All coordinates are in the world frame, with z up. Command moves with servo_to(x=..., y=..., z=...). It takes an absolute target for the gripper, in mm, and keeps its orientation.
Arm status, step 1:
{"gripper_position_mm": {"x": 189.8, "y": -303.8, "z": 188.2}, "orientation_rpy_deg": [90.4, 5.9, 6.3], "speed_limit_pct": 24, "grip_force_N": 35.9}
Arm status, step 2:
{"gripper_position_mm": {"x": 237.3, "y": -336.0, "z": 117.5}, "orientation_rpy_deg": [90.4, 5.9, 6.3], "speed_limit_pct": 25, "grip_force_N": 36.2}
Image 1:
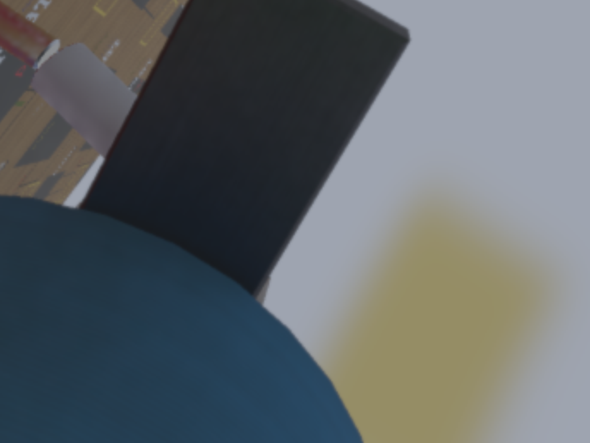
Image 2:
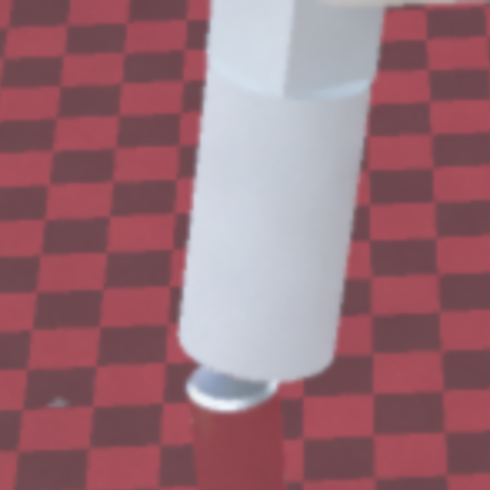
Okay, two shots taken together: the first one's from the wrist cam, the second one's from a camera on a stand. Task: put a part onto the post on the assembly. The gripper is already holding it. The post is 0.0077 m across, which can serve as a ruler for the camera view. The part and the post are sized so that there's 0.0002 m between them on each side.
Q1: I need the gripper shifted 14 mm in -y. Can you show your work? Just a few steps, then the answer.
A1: Now at {"x": 237.3, "y": -336.0, "z": 117.5}
Move by {"x": 0.0, "y": -14.0, "z": 0.0}
x: 237.3 + 0.0 = 237.3
y: -336.0 - 14.0 = -350.0
z: 117.5 + 0.0 = 117.5
Answer: servo_to(x=237.3, y=-350.0, z=117.5)

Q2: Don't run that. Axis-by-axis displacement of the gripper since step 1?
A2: {"x": 47.5, "y": -32.2, "z": -70.7}
